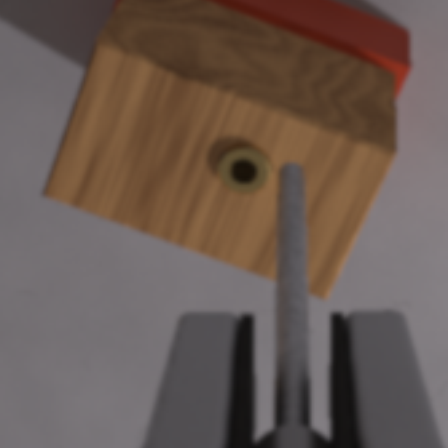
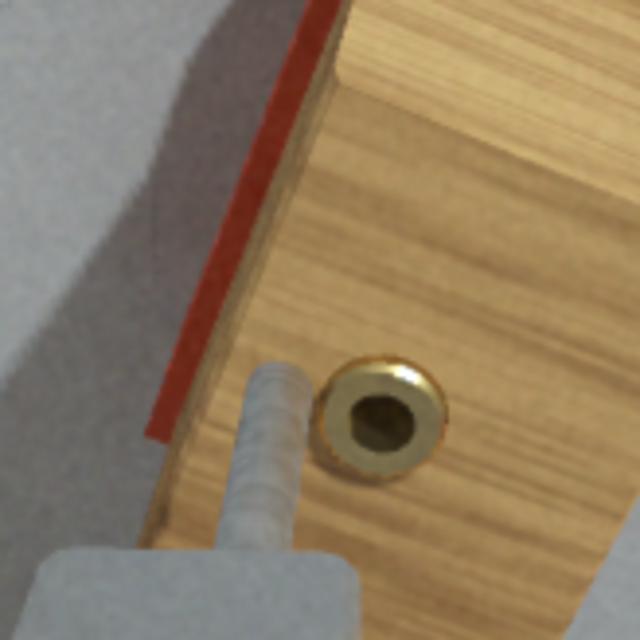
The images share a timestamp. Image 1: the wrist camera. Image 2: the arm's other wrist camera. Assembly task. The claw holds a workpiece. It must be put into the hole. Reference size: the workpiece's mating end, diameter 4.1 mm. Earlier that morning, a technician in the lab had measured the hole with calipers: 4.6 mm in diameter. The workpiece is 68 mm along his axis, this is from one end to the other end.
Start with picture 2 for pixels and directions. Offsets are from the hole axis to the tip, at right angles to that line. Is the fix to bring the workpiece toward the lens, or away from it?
Away from the lens, 7 mm.

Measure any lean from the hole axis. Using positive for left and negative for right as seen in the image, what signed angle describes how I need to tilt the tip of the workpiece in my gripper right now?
-2°

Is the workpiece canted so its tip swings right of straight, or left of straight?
Left

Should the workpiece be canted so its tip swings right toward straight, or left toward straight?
Right

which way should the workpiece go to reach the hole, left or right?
right

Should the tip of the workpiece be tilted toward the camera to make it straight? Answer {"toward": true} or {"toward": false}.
{"toward": true}

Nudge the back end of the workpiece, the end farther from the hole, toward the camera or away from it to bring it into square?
Away from it

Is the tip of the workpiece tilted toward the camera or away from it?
away
